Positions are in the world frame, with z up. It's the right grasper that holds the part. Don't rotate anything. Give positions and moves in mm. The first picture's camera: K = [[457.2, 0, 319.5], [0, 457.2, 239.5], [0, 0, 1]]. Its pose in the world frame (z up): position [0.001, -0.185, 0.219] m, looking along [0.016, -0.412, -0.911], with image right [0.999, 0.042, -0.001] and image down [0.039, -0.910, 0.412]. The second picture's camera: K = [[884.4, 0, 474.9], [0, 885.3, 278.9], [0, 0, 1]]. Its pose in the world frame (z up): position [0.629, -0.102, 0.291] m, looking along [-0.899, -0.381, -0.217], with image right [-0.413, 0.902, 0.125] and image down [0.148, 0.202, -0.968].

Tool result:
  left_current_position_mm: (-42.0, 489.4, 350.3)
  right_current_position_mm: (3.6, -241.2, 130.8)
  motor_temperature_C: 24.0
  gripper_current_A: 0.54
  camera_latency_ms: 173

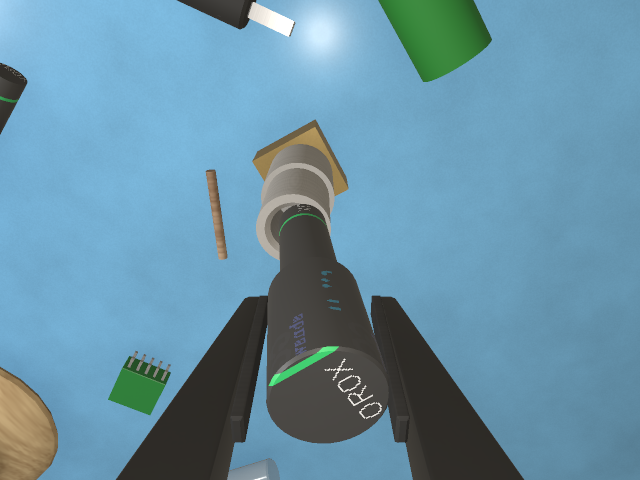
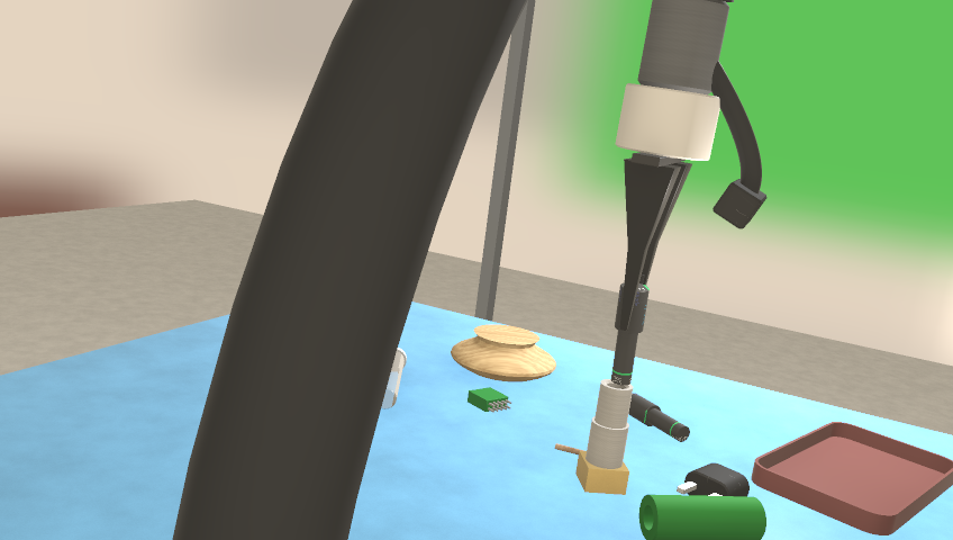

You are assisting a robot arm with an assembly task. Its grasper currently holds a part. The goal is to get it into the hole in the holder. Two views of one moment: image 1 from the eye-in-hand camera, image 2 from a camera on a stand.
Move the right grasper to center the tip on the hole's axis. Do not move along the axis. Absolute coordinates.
(0.6, -244.4, 130.8)
